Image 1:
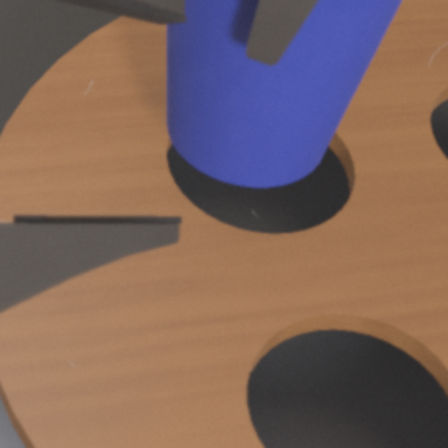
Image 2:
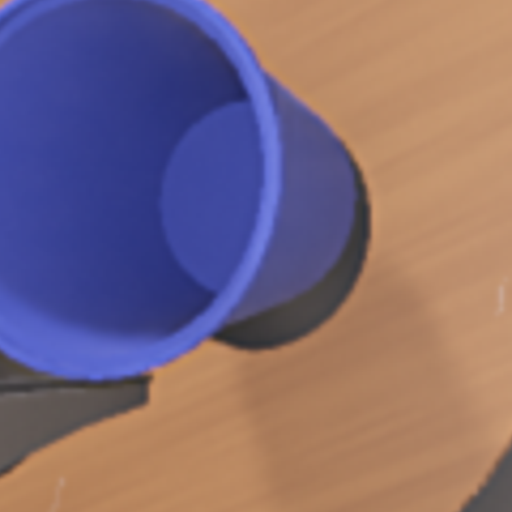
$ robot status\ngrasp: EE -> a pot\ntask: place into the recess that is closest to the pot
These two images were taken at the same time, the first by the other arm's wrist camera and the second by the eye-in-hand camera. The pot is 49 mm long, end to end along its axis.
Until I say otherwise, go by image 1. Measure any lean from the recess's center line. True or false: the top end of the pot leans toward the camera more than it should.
False
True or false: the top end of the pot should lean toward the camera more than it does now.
True
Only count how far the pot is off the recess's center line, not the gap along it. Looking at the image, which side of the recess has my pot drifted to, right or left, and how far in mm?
Left, 4.2 mm
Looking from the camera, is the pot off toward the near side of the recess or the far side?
Near side
